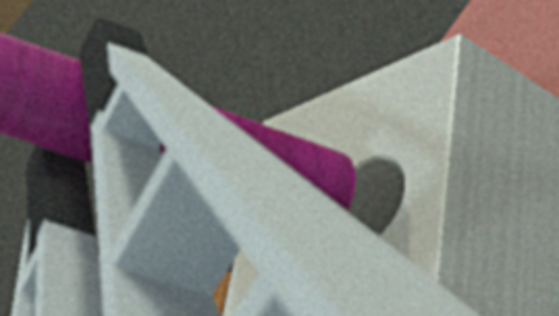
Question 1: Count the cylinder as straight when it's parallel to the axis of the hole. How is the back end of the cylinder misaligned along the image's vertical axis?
Tilted down
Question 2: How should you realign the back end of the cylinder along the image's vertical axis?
Tilt it up
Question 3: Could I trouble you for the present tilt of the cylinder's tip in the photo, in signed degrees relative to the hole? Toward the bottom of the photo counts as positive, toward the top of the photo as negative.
-11°
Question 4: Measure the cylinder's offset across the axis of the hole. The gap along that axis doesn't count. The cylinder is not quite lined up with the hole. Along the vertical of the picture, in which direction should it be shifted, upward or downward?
Upward
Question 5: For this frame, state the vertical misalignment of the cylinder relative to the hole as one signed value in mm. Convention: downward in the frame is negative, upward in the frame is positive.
-2.2 mm
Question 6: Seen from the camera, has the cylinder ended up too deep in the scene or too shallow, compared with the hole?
Too shallow
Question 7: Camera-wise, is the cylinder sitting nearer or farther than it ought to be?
nearer
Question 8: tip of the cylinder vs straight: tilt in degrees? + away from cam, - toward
-3°
